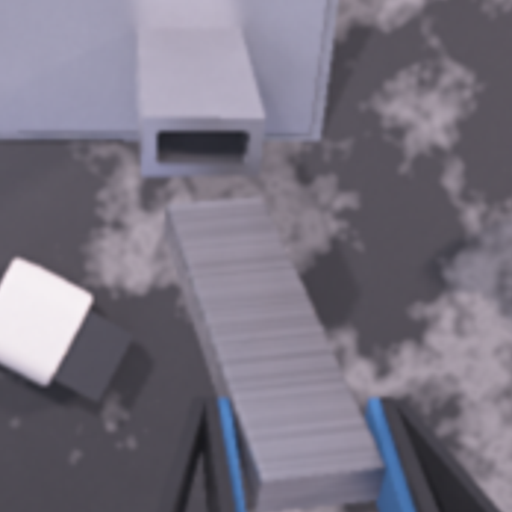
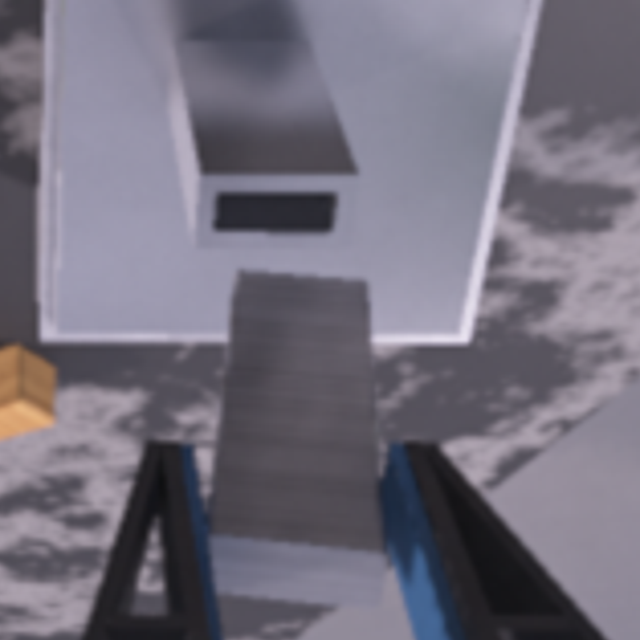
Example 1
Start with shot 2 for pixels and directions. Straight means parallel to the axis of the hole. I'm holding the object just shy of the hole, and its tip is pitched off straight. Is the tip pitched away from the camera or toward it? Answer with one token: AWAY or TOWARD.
AWAY
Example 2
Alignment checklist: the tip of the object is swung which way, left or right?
right
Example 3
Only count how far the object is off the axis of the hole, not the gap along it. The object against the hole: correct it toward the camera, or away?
away
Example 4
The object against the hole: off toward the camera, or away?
toward the camera
